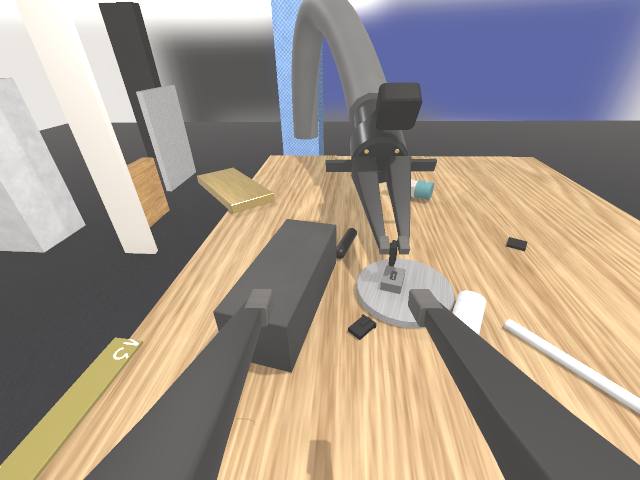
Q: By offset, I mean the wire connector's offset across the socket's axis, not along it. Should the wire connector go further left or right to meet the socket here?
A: right

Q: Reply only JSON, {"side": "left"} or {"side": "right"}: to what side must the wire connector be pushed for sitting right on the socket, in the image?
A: {"side": "right"}

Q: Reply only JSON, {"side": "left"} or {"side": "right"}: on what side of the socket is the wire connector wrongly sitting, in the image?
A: {"side": "left"}

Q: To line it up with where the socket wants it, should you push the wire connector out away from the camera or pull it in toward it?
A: Pull in

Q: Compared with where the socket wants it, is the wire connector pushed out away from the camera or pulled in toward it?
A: Pushed out

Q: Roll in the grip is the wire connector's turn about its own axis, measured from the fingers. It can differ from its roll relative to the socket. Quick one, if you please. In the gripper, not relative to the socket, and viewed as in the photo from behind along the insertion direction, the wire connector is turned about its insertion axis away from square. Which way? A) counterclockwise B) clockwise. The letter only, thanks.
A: B

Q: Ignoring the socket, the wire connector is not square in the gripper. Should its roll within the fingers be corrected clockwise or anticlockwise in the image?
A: Anticlockwise

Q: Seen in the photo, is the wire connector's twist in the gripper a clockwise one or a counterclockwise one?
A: It's a clockwise twist.
